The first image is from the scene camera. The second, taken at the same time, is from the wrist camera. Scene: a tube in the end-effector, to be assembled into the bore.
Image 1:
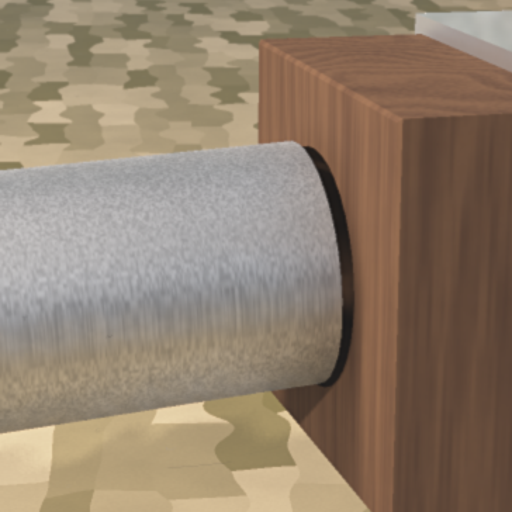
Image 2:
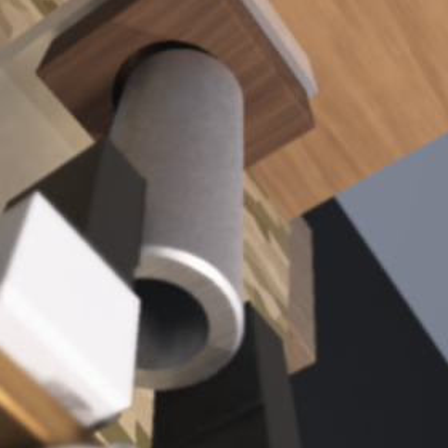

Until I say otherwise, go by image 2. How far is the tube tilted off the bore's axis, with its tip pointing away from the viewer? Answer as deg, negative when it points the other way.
-1
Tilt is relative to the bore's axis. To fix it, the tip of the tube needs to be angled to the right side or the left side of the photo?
It needs to be angled to the left side.
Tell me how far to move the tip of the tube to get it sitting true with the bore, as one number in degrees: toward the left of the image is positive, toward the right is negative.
2°
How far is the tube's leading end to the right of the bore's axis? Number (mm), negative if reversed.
3
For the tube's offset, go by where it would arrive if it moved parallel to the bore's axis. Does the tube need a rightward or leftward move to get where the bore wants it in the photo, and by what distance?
Leftward, 3 mm
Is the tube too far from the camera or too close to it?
Too far from the camera, by 1 mm.
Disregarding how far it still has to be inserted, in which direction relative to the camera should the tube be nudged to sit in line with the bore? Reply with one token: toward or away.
toward
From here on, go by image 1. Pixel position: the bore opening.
[313, 266]
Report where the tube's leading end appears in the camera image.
[302, 262]
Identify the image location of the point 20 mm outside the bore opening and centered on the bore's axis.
[168, 279]
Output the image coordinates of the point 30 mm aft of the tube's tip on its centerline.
[77, 291]
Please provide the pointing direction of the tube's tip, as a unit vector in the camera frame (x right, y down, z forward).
[0.92, -0.11, 0.37]
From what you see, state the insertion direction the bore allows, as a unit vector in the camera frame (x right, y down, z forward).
[0.92, -0.07, 0.38]
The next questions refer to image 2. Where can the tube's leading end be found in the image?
[182, 105]
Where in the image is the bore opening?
[172, 97]
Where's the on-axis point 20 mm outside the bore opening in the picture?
[168, 131]
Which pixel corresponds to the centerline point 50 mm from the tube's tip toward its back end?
[166, 210]
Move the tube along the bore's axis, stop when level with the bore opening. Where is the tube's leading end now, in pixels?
[182, 101]
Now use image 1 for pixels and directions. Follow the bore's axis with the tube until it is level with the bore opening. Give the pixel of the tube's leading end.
[319, 260]
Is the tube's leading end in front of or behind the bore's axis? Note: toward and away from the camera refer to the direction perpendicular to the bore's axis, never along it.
In front
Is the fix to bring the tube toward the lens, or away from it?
Away from the lens, 3 mm.
